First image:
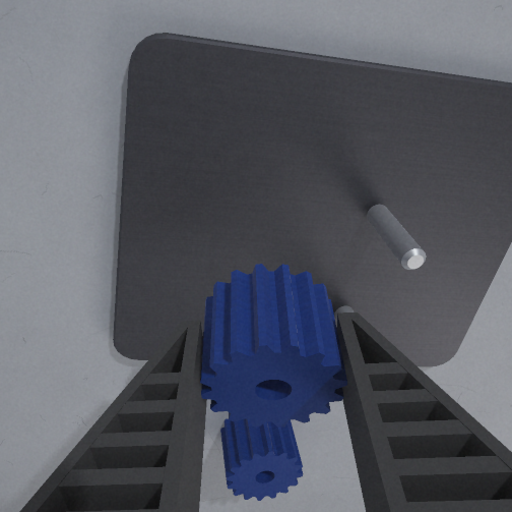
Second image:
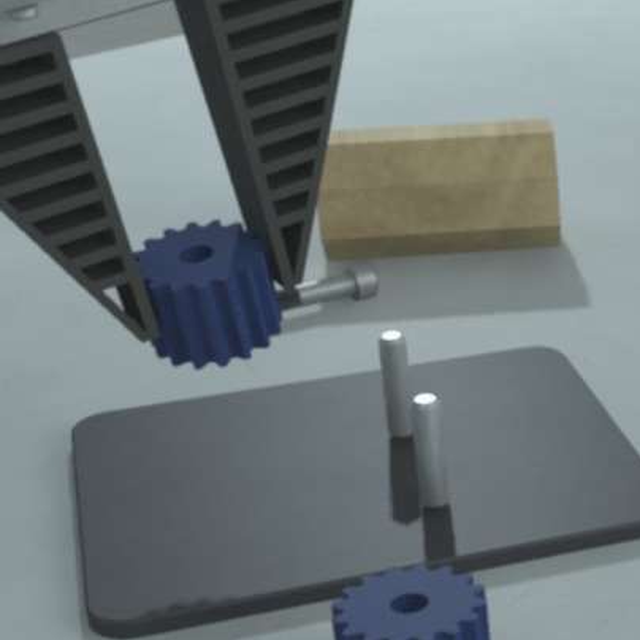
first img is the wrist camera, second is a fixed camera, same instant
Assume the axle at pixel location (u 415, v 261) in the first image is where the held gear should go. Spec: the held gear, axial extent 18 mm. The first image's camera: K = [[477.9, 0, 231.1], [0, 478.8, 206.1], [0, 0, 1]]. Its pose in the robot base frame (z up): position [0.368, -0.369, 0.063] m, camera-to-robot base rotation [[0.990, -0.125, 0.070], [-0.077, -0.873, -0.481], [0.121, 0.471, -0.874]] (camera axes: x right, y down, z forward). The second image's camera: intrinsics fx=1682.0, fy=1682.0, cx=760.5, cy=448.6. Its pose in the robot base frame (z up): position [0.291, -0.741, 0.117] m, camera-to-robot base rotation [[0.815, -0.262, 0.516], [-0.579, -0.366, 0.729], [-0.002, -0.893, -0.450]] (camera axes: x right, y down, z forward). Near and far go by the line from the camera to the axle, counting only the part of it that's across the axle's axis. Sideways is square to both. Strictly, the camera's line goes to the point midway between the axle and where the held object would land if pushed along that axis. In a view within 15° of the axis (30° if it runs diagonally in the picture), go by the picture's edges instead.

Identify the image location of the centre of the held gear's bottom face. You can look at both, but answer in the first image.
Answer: (267, 308)
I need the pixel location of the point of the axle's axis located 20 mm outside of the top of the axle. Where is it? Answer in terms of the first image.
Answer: (465, 323)
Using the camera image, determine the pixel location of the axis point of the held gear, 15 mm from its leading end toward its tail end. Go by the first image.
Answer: (272, 375)
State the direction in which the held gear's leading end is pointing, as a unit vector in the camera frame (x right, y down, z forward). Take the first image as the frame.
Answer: [0.01, -0.61, 0.79]
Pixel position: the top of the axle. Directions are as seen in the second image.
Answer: (391, 335)
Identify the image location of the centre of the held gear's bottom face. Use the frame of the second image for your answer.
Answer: (217, 331)
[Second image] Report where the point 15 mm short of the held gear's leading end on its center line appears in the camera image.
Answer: (199, 266)
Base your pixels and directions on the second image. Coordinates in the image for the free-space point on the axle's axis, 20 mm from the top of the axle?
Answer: (381, 243)
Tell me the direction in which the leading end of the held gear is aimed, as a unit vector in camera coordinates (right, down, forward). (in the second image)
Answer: [0.03, 0.78, 0.62]
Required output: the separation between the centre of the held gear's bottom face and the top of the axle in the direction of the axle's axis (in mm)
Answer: 9.1 mm
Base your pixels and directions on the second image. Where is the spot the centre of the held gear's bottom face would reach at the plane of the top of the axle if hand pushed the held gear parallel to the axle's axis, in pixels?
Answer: (224, 374)
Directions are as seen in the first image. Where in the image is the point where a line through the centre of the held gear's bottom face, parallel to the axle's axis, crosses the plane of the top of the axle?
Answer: (259, 280)
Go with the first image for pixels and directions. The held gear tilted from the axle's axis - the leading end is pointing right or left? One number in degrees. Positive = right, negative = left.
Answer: 11.0
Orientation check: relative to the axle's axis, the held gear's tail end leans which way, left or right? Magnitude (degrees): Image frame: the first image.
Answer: Left, 11.0 deg
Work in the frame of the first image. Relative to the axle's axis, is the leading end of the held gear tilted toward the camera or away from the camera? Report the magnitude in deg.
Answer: Toward, 4.9 deg
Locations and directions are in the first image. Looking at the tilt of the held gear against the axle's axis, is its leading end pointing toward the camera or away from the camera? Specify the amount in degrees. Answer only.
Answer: Toward, 4.9 deg
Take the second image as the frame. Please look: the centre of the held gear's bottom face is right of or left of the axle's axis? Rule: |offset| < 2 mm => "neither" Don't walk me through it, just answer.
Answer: Left
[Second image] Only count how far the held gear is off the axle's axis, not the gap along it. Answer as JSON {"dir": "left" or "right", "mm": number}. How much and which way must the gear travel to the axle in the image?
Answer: {"dir": "right", "mm": 33.3}
